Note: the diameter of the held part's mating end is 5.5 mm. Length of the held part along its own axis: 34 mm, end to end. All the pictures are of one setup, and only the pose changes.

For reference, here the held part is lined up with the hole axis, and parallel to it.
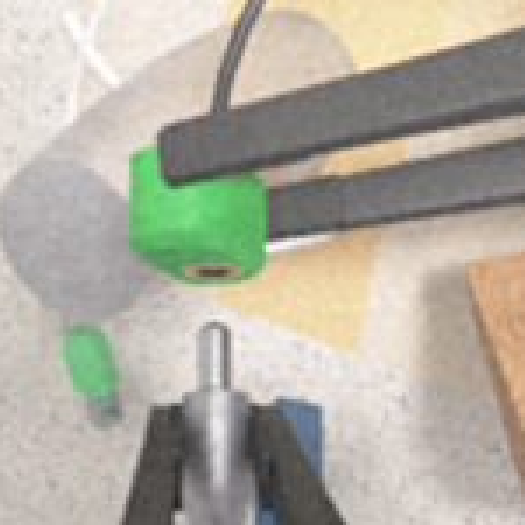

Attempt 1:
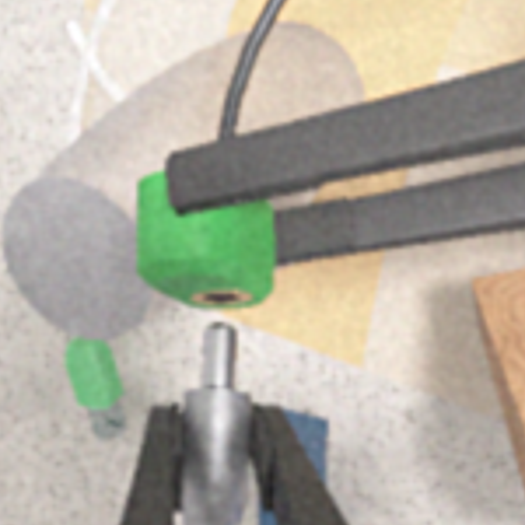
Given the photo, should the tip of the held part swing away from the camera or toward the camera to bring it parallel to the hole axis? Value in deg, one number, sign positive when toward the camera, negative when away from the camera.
1

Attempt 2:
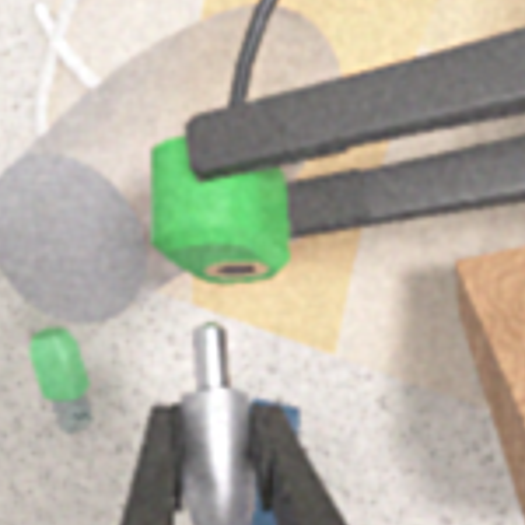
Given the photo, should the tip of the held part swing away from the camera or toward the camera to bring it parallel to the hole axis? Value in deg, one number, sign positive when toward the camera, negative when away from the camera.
0

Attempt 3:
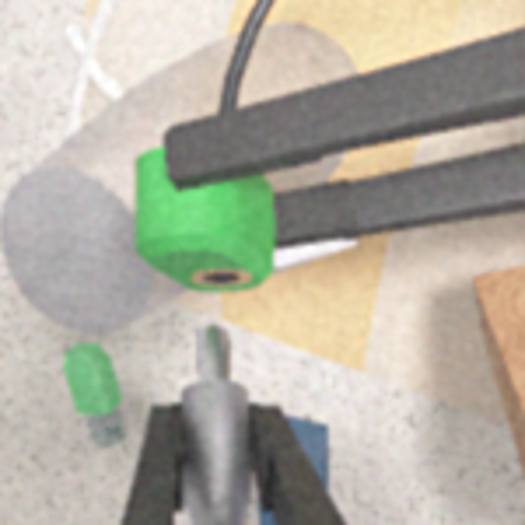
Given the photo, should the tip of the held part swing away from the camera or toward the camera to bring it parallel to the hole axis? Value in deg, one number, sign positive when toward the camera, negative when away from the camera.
12

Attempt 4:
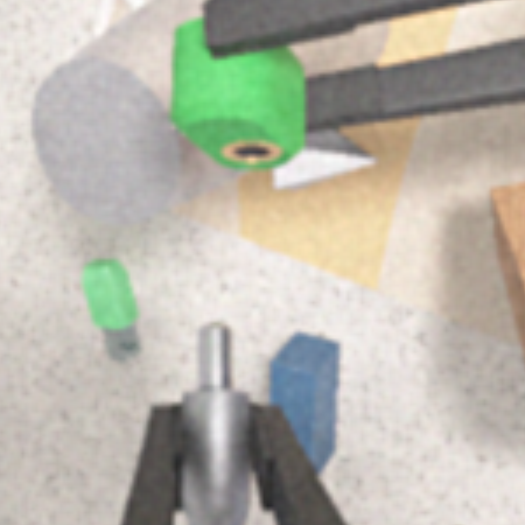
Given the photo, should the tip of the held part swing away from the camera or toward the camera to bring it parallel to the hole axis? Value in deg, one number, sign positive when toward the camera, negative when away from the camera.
1

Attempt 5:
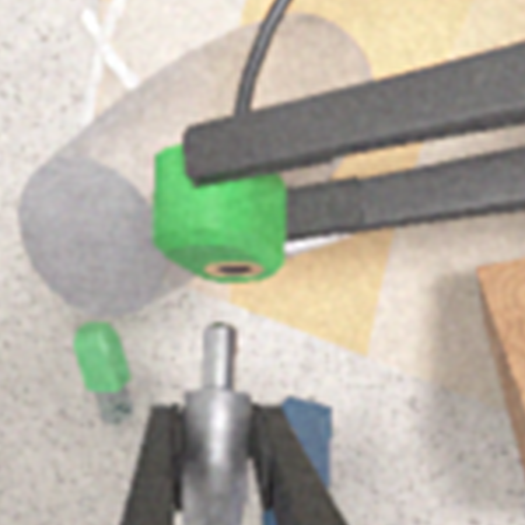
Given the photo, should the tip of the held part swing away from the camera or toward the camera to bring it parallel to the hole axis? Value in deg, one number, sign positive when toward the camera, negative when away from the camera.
0

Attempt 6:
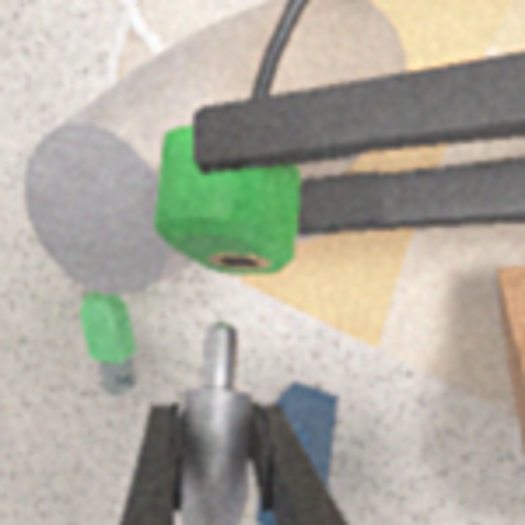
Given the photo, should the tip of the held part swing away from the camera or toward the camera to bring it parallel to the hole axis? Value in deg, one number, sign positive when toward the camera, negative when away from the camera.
2

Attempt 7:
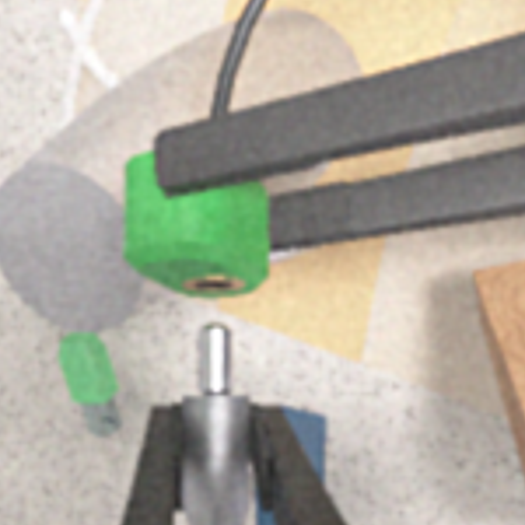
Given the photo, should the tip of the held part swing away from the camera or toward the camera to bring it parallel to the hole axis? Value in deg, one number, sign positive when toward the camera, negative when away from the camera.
-7
